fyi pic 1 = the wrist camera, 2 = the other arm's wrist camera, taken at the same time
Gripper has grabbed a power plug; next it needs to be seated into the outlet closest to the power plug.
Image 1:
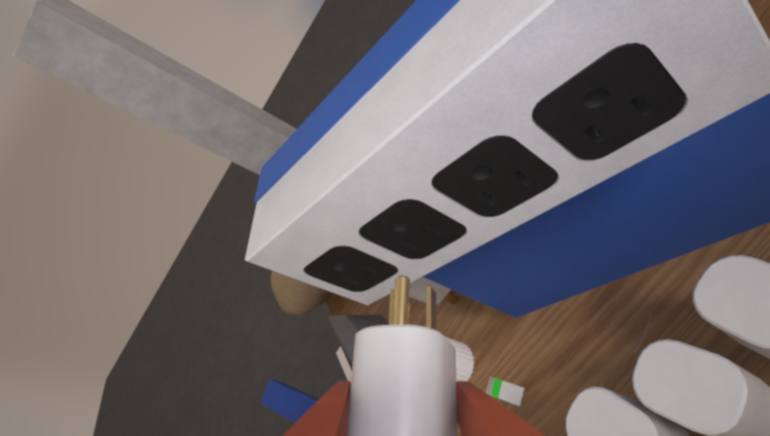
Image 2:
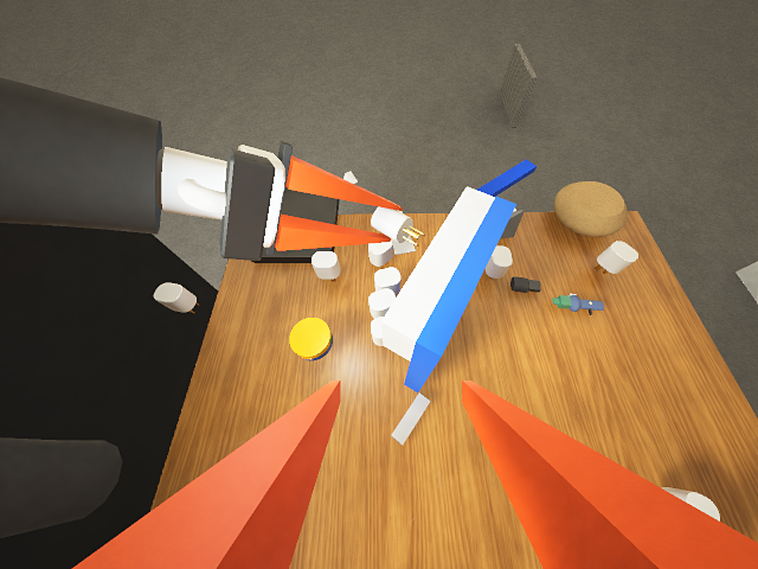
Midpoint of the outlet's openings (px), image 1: (412, 232)
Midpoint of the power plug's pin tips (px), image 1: (408, 284)
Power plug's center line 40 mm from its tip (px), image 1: (404, 415)
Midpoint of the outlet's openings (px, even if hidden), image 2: (435, 249)
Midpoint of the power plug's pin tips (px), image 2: (420, 239)
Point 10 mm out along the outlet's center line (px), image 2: (426, 245)
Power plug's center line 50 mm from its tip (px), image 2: (381, 217)
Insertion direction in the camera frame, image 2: [0.86, 0.44, -0.25]
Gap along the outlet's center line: 19.3 mm
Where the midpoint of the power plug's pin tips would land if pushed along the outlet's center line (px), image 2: (437, 247)
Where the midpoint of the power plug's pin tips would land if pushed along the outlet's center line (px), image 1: (407, 235)
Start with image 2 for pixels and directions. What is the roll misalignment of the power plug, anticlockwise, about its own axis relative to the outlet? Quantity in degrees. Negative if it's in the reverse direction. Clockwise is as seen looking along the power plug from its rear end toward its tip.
-28.7
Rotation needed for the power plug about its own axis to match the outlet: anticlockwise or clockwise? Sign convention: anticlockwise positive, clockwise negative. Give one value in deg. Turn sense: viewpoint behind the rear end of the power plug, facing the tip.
28.7
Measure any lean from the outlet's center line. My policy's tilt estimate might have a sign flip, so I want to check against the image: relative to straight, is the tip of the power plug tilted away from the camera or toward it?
The tip is tilted toward the camera.
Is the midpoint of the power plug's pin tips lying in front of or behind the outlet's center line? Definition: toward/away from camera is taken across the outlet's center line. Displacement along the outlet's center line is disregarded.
Behind
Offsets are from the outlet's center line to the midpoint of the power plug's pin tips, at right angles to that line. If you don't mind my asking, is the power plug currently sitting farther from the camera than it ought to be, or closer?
farther
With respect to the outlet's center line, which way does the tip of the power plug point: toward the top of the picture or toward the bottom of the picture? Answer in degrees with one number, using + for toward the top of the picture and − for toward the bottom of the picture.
-4.6
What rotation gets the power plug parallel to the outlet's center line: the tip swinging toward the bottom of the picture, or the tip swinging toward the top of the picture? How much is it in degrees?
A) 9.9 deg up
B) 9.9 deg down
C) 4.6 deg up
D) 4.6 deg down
C
